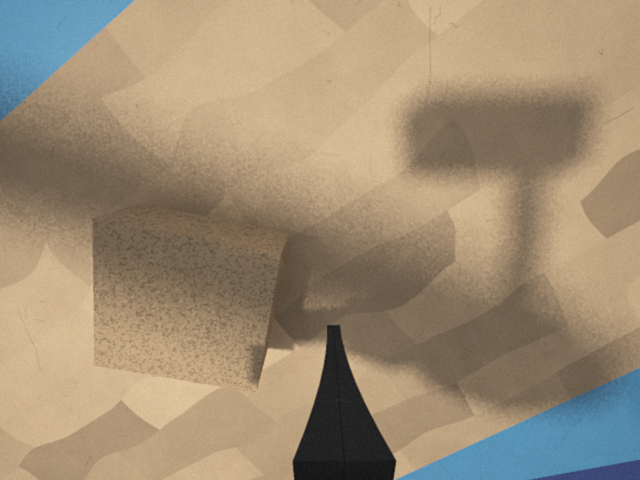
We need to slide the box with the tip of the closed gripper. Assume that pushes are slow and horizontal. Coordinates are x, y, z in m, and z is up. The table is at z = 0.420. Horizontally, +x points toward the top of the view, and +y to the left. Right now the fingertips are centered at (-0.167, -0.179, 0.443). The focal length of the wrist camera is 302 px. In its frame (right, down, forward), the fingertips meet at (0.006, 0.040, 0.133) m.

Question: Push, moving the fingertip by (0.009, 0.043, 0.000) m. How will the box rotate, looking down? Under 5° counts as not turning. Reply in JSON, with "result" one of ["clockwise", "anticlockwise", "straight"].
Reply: {"result": "straight"}
